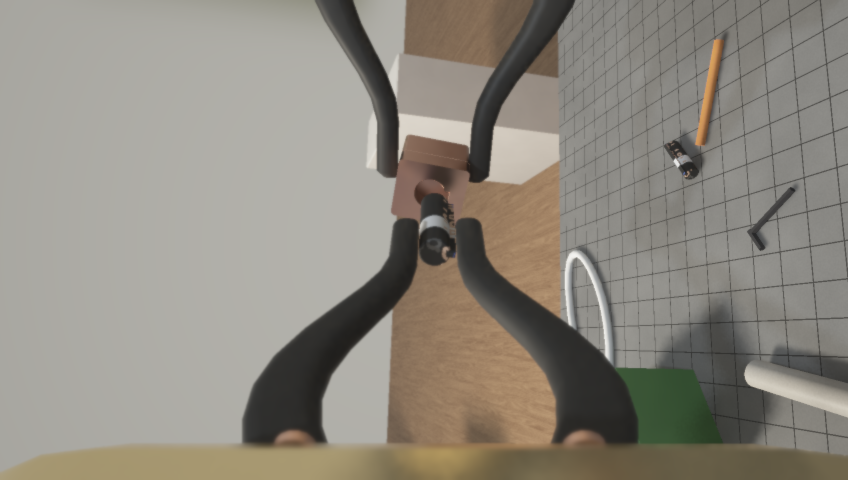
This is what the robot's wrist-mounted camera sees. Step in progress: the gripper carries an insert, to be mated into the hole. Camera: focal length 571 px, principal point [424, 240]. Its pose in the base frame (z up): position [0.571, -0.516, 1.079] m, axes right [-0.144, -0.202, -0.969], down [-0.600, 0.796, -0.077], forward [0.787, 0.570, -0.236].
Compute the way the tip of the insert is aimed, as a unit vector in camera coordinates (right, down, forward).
[0.02, -0.50, 0.87]

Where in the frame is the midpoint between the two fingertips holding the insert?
[437, 226]

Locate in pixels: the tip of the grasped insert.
[434, 204]

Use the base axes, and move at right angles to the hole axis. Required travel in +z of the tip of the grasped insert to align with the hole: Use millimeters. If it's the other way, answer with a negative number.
2

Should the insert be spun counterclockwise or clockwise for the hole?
Clockwise

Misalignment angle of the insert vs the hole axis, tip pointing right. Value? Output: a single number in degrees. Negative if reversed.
-3

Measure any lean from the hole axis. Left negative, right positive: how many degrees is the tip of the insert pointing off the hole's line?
-3°

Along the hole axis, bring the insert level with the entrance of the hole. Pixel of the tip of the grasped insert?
[435, 194]

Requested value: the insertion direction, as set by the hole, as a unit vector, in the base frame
[0.97, 0.10, -0.23]

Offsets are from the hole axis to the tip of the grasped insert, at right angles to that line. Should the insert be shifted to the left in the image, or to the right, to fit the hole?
It should be shifted to the left.

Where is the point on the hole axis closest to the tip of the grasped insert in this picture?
[428, 203]

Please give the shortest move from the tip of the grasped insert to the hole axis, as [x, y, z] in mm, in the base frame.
[0.4, 0.1, 1.9]

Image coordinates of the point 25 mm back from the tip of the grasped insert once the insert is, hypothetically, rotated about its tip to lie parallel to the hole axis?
[430, 245]

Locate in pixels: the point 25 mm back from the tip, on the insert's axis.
[434, 247]

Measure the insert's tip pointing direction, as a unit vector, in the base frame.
[0.98, 0.10, -0.18]

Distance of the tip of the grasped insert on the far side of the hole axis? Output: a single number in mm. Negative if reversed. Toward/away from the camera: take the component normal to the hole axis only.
0

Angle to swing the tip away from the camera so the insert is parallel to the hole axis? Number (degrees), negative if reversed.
1

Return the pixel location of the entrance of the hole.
[429, 193]

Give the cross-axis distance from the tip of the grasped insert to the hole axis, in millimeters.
2 mm
